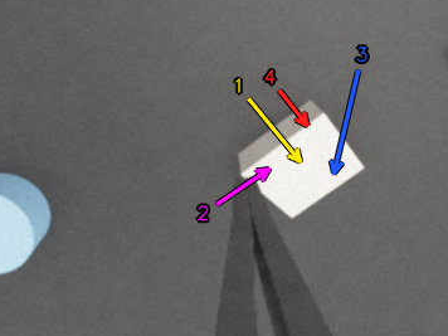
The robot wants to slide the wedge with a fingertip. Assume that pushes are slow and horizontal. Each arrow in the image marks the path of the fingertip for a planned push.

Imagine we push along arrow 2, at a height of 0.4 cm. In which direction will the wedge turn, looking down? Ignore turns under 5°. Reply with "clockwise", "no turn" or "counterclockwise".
no turn
